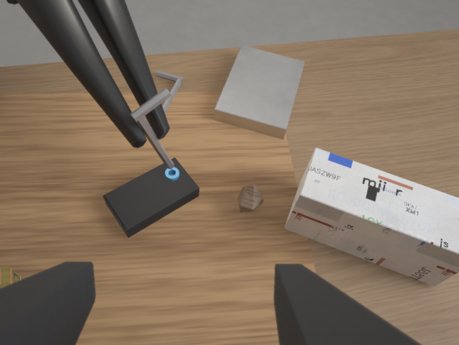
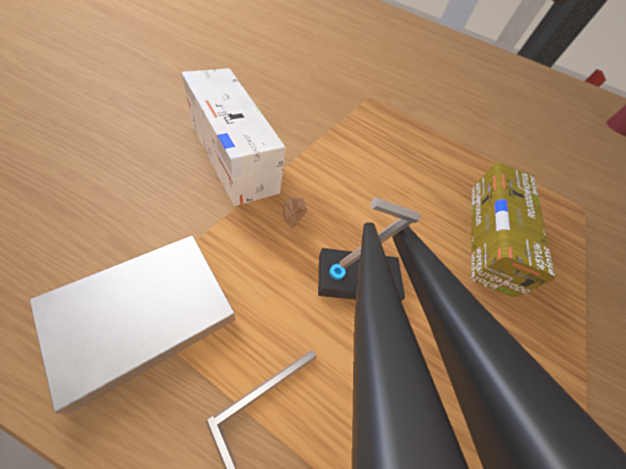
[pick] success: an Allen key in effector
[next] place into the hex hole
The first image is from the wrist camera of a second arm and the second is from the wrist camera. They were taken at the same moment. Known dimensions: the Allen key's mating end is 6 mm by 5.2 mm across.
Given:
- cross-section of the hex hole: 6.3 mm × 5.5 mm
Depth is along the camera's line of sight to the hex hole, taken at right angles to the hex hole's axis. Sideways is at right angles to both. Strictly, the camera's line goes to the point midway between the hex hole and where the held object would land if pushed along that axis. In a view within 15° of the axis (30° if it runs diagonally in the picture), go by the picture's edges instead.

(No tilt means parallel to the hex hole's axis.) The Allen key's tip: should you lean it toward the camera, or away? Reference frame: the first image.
toward

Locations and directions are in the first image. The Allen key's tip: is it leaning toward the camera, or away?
away

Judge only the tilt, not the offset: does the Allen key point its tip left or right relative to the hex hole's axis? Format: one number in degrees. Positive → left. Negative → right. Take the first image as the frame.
-15

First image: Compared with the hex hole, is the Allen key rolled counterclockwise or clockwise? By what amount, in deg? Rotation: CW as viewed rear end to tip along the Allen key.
Hard to tell from this view: probably between 26 deg clockwise and 7 deg counterclockwise. A closer look or another angle would help.

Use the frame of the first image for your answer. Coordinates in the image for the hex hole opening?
[172, 172]

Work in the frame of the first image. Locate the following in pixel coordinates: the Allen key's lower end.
[170, 166]

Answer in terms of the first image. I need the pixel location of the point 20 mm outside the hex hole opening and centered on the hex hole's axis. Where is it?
[171, 157]

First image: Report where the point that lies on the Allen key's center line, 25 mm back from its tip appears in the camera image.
[160, 149]

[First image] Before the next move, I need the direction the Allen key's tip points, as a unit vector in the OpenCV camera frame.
[0.17, 0.44, 0.88]

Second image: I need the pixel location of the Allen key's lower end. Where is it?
[342, 264]

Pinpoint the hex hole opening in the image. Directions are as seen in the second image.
[337, 270]

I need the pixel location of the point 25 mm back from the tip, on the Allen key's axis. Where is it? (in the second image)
[363, 250]

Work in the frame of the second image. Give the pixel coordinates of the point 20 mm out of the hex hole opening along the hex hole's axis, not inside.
[345, 257]

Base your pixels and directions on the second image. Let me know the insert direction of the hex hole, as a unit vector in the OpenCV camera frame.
[-0.19, 0.56, 0.81]

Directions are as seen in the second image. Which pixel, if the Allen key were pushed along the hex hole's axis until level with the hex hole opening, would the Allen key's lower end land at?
[339, 270]

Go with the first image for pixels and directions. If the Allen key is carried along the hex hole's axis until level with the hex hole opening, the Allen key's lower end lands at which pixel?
[171, 173]
